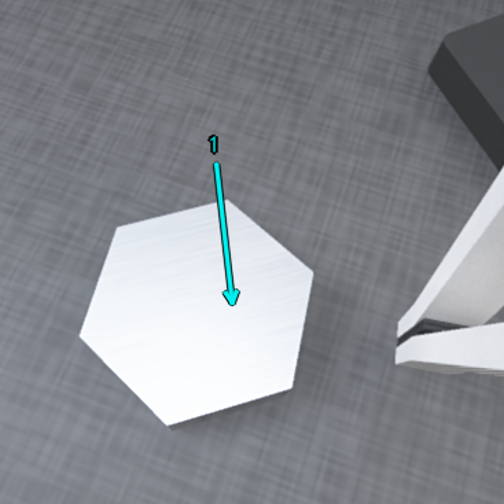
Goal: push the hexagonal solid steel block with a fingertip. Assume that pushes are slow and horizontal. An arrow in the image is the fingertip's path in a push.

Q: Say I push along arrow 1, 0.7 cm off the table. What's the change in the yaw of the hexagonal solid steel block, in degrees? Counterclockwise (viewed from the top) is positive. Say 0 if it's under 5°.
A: -26
